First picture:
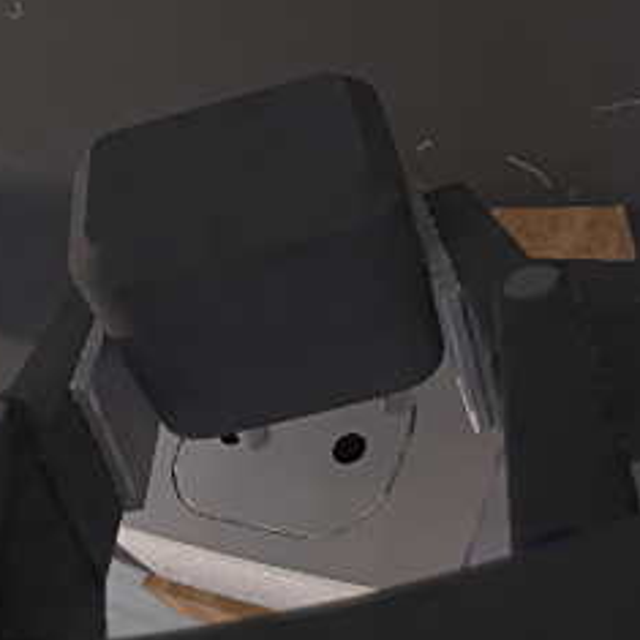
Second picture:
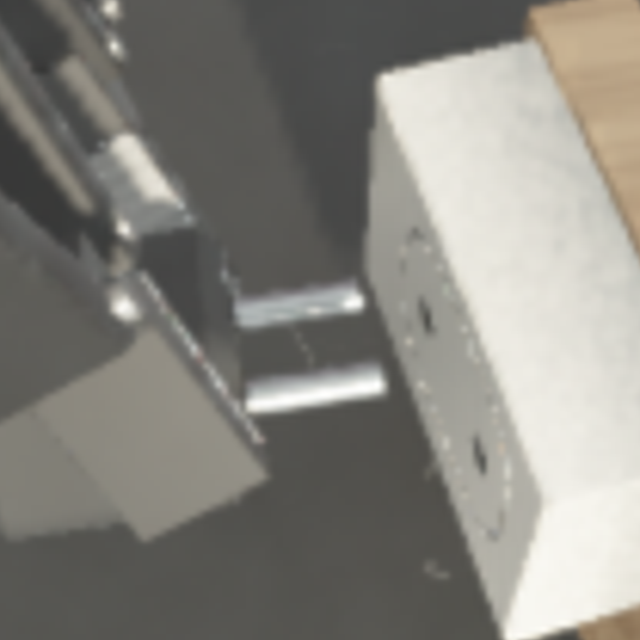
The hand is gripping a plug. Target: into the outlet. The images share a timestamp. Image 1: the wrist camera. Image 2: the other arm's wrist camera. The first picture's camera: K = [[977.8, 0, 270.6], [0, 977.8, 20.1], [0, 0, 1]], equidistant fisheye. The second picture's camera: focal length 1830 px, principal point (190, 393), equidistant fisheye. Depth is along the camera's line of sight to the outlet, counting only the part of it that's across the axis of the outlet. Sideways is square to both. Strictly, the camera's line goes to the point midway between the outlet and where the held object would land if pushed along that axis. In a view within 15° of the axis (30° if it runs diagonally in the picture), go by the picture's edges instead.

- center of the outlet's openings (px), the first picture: (289, 439)
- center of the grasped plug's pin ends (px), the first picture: (328, 421)
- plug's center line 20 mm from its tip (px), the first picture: (290, 330)
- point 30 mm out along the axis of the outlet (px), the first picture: (191, 314)
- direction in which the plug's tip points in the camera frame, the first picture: [0.26, 0.81, 0.52]
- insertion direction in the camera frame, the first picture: [0.40, 0.77, 0.49]
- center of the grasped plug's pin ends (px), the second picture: (372, 335)
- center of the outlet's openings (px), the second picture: (452, 384)
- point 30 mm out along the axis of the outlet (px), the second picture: (203, 452)
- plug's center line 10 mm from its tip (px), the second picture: (288, 348)
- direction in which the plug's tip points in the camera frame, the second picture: [0.99, -0.16, -0.03]
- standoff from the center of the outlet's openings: 7 mm
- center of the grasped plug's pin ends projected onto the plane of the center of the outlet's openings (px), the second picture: (426, 320)
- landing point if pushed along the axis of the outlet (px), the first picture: (347, 446)
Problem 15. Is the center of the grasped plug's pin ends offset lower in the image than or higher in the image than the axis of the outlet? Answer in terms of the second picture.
higher
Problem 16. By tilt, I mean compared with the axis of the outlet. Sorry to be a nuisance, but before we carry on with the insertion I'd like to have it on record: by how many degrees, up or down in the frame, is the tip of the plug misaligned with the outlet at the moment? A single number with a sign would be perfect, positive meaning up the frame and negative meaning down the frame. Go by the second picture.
-6°
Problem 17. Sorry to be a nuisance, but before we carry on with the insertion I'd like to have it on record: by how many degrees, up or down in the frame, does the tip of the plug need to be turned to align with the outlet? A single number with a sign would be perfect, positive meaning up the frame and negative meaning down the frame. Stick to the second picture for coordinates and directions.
+6°
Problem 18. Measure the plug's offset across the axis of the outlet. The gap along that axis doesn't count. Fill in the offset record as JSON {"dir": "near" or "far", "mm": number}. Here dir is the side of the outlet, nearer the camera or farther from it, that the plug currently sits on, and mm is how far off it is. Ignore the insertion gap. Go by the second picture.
{"dir": "far", "mm": 4}
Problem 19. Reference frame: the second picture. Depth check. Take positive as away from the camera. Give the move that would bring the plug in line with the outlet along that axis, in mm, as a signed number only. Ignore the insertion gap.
-4
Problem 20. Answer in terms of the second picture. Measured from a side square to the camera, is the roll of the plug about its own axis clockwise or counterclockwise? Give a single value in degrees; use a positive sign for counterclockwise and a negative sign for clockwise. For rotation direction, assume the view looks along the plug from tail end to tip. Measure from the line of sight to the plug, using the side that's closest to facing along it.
-32
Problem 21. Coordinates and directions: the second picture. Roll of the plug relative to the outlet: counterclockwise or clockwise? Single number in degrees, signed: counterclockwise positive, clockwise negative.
30
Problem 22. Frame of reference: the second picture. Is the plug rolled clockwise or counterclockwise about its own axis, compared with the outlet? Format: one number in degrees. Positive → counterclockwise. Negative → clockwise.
30
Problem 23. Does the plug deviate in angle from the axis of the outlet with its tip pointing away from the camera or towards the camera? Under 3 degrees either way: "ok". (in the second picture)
towards
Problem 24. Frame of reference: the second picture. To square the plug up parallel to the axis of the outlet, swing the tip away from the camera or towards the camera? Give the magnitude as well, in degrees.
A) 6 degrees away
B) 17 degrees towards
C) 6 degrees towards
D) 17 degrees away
A
